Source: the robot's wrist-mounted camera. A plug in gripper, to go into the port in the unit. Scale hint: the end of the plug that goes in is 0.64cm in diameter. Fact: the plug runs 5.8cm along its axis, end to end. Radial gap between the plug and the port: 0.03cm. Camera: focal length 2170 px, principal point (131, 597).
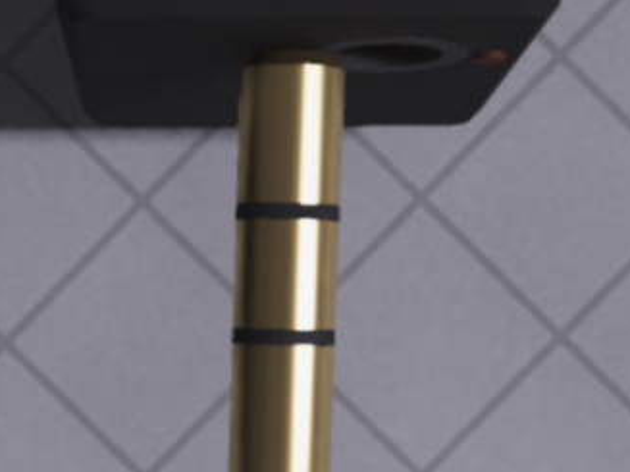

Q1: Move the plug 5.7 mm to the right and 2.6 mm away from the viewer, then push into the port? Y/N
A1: No. Swing the plug's rear end 5° toward the viewer, pivoting on its tip. Then make that move, and slide it straight in.
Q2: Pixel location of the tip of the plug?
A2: (292, 53)
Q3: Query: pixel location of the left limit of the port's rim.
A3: (328, 56)
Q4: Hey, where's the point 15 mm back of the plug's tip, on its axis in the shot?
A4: (284, 303)
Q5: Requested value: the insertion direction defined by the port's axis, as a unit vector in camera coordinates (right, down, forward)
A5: [0.00, -1.00, -0.04]
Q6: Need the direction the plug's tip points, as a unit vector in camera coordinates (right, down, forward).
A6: [0.02, -0.99, -0.14]
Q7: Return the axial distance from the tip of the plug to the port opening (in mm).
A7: 0.4
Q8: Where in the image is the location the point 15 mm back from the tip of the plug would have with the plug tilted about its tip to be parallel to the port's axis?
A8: (292, 302)
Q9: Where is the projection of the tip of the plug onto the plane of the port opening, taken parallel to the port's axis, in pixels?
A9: (292, 47)
